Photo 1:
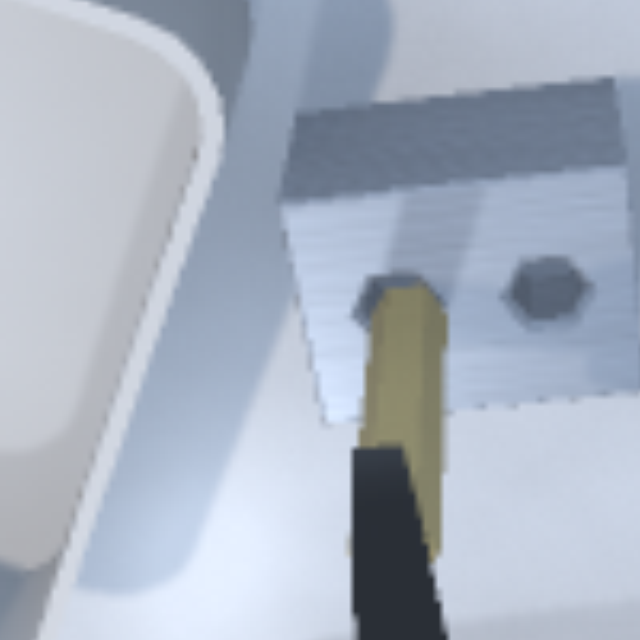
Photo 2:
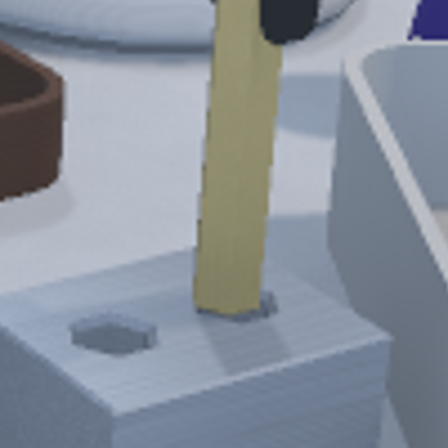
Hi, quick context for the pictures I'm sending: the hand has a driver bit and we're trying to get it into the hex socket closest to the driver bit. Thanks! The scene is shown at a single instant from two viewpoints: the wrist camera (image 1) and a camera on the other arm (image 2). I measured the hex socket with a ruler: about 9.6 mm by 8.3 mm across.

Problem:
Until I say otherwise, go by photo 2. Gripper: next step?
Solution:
Twist the driver bit 4 degrees counterclockwise, as seen from its rear end. Move the driver bit 1.2 mm right. Then slide it straight in.
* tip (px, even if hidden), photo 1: (409, 312)
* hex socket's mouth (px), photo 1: (398, 310)
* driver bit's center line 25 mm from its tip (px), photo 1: (401, 435)
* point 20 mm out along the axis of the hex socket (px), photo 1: (391, 405)
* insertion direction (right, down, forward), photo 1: [0.01, -0.53, 0.85]
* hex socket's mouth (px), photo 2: (235, 302)
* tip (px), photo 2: (225, 302)
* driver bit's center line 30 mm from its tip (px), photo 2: (245, 74)
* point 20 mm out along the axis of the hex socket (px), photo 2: (248, 152)
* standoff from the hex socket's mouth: 0.2 mm
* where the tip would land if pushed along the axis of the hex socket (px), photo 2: (225, 303)
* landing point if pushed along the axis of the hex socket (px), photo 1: (409, 312)
